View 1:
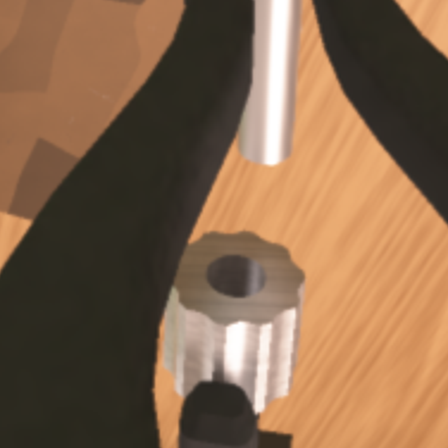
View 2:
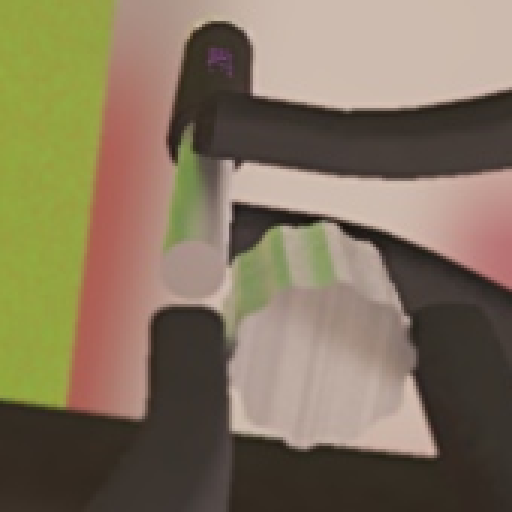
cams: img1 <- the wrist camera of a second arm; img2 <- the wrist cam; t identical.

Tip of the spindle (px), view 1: [264, 145]
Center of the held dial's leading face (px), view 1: [236, 275]
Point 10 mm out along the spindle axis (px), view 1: [261, 206]
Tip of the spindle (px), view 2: [192, 271]
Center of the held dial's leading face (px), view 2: [307, 300]
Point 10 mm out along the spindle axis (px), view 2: [187, 313]
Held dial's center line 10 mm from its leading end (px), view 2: [316, 347]
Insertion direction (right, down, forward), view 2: [0.07, -0.42, 0.90]
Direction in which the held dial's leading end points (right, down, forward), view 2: [0.01, -0.40, 0.91]
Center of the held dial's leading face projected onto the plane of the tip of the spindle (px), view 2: [305, 255]
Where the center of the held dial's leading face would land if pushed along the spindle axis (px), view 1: [238, 208]

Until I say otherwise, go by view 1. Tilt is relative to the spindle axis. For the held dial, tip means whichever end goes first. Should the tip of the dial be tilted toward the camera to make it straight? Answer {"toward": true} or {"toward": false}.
{"toward": true}

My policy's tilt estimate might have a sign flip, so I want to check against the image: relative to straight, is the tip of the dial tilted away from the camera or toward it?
The tip is tilted away from the camera.

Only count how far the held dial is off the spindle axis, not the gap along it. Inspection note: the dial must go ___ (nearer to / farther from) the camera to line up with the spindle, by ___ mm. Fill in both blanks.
Farther from, 11.7 mm

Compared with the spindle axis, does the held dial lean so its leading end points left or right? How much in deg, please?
Right, 1 degree

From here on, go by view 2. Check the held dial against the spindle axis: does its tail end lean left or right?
Right

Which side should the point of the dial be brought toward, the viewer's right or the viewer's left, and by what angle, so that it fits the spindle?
The viewer's right, 4°
